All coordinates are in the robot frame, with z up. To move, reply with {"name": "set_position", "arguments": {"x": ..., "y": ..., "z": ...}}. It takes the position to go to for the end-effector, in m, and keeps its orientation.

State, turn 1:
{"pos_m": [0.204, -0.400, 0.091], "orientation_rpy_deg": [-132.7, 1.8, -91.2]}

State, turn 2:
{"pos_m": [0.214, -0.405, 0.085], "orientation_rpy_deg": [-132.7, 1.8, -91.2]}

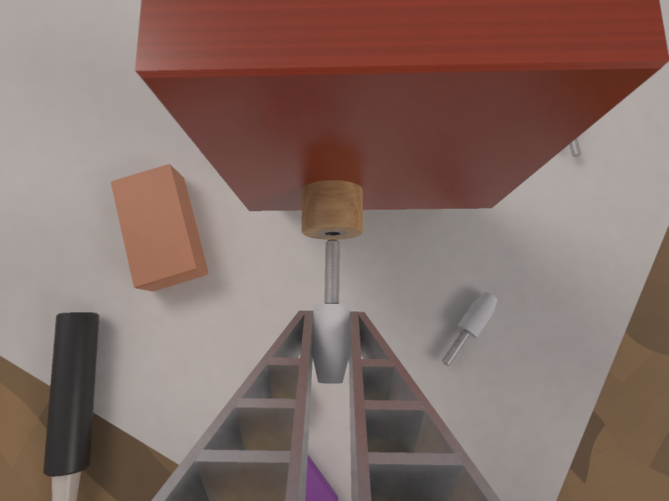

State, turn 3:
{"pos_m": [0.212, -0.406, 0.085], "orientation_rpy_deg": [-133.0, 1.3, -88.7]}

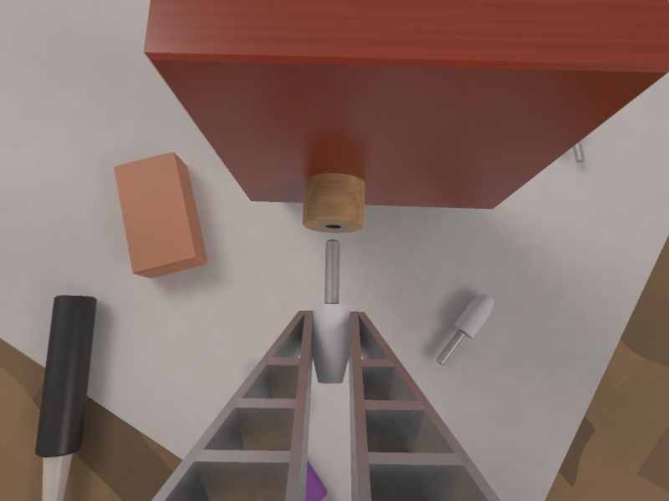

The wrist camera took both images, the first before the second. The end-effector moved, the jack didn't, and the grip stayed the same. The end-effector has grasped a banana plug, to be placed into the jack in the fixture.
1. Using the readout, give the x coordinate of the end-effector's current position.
0.212

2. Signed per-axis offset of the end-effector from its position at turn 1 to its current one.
[0.008, -0.006, -0.006]
